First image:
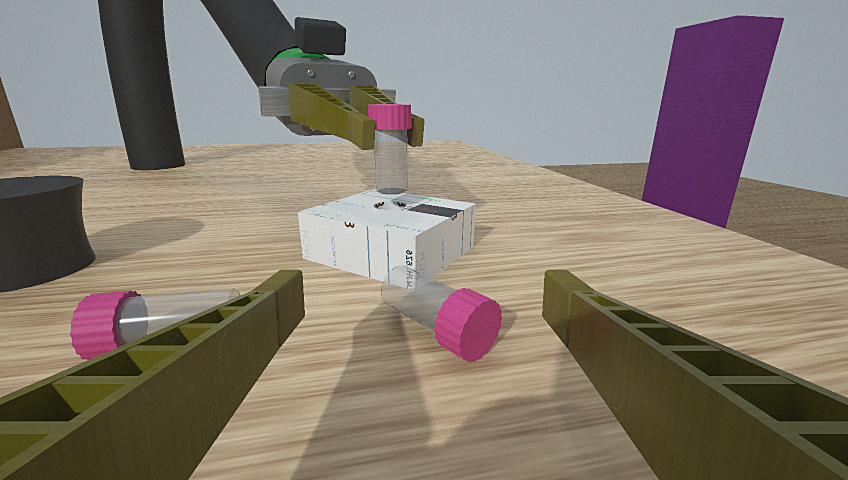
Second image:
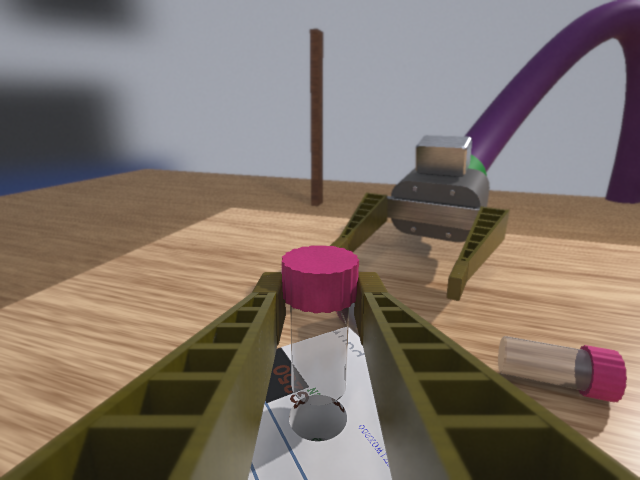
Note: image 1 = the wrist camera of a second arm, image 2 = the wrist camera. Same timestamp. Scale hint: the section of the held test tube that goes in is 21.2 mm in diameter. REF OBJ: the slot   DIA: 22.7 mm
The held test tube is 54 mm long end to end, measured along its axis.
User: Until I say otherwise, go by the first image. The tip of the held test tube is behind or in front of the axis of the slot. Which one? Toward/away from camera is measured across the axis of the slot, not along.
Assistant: in front

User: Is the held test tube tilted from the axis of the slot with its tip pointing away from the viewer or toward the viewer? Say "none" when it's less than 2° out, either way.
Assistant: none
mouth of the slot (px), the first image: [390, 205]
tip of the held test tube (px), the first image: [391, 191]
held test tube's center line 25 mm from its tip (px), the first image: [390, 152]
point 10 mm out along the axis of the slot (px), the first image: [389, 190]
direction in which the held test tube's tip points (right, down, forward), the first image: [0.00, 0.94, 0.35]
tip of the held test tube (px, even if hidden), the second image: [318, 386]
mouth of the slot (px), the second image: [318, 416]
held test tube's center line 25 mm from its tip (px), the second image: [319, 331]
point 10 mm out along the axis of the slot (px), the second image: [317, 395]
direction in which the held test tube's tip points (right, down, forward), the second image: [-0.01, 0.95, 0.32]
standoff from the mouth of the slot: 0.011 m
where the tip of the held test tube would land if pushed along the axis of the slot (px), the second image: [318, 408]
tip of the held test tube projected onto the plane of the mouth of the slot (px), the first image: [392, 206]
